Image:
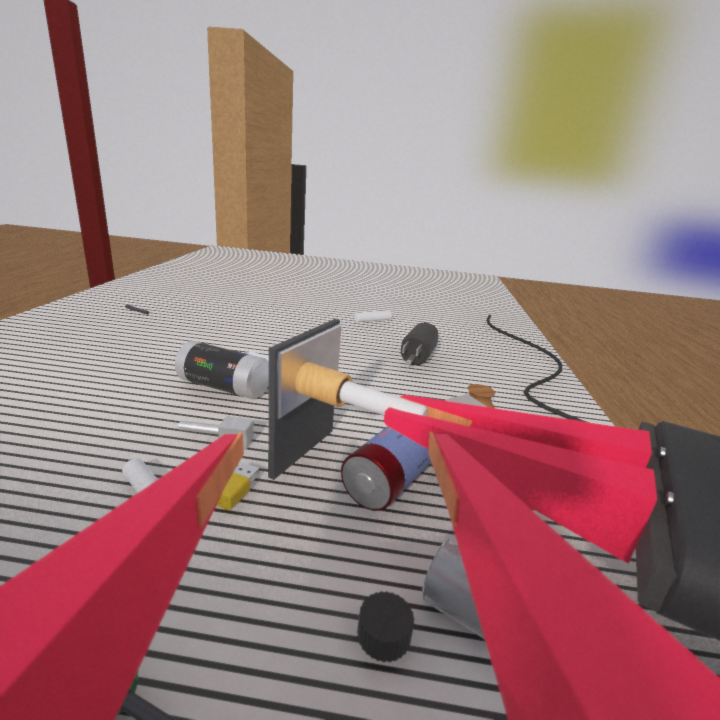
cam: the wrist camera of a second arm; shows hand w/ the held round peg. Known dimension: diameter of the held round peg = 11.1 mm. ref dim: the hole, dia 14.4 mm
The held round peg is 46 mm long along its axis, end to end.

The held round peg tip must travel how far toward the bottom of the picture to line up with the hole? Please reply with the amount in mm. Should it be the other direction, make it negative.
+0.2
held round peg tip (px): [344, 390]
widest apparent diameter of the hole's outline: 27 px
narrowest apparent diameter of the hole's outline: 11 px
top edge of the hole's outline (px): [348, 378]
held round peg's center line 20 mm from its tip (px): [377, 401]
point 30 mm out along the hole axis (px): [395, 408]
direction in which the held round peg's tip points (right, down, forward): [-0.87, -0.26, 0.42]

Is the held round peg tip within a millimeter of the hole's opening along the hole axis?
yes
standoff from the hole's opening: 0.2 mm
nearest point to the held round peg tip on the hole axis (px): [344, 391]
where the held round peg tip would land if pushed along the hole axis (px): [343, 390]
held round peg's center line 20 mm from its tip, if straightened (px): [377, 401]
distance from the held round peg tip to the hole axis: 1.0 mm
